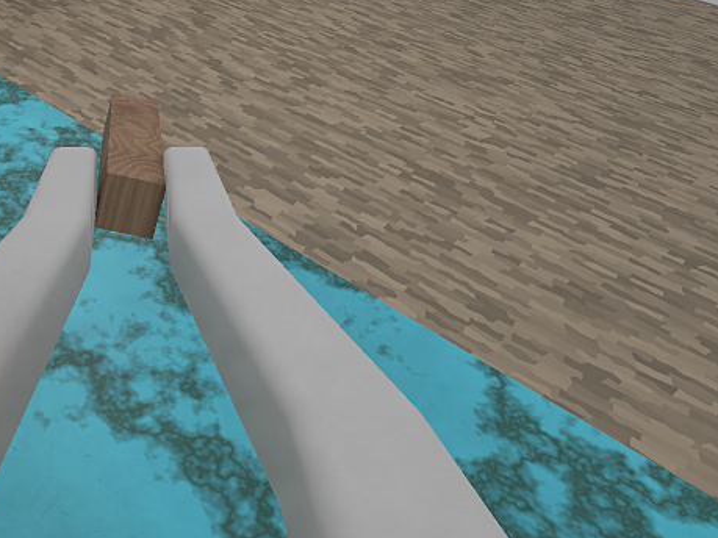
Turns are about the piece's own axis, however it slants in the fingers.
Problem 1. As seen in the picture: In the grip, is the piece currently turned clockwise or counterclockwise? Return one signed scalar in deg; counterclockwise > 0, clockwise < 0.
-13.2

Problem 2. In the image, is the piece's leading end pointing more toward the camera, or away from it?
away

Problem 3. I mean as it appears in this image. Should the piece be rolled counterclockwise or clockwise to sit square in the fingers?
counterclockwise
